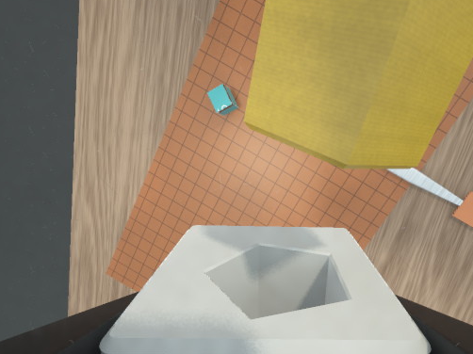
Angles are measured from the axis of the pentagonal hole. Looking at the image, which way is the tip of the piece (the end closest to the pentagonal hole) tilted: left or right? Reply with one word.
left
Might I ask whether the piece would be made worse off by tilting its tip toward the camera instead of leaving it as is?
No
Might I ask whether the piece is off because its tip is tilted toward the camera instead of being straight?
No
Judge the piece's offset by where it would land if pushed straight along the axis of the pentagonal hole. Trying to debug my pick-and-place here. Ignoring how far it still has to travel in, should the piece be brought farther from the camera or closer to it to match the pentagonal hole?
Farther
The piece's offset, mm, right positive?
9.8 mm
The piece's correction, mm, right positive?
-9.8 mm
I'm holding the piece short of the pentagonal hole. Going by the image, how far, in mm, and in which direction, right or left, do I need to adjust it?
9.8 mm, left
